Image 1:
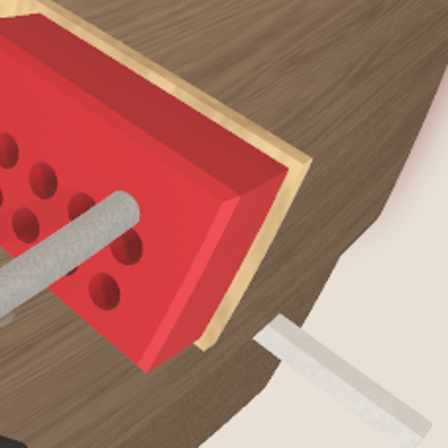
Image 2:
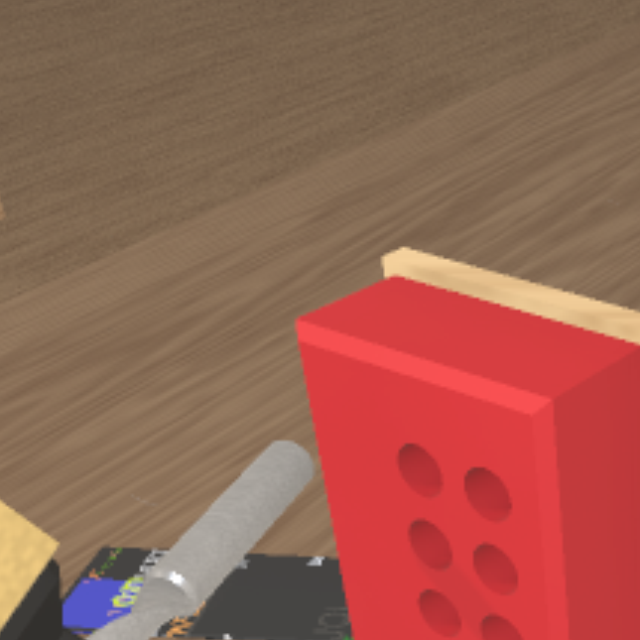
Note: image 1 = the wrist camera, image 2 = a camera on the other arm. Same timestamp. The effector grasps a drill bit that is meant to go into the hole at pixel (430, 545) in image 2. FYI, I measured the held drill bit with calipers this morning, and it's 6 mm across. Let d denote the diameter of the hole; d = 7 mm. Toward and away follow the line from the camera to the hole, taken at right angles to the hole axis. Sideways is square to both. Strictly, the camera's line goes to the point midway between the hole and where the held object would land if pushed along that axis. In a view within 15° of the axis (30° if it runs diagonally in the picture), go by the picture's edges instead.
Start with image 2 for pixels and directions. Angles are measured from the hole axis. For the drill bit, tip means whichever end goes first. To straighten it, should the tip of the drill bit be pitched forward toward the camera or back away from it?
The tip should be pitched forward toward the camera.

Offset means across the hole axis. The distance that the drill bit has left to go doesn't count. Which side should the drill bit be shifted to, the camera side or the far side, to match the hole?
The camera side, 2.5 mm.

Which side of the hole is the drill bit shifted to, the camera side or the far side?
The far side, 2.5 mm.

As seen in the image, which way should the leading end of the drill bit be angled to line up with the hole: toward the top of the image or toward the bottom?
bottom

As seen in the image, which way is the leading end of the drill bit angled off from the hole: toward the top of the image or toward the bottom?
top

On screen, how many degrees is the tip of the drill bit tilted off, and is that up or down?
13°, up

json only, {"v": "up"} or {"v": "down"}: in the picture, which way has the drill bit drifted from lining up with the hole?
{"v": "up"}
